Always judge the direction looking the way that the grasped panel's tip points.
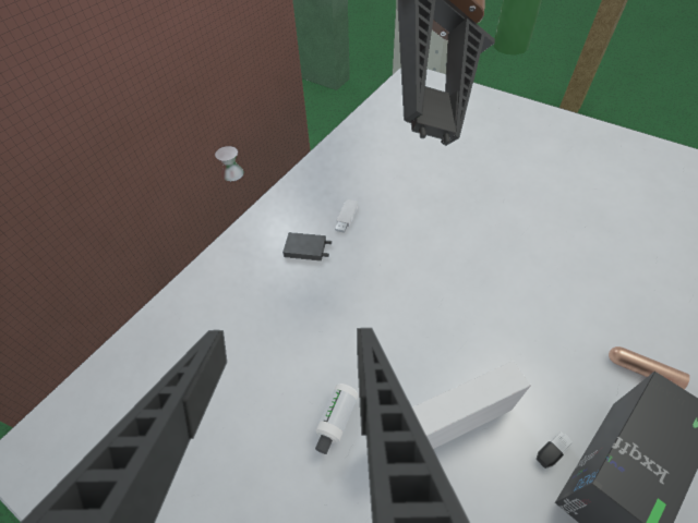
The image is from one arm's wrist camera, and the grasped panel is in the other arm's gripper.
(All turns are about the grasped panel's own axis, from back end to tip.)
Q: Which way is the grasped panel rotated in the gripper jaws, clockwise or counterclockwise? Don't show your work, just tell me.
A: Clockwise
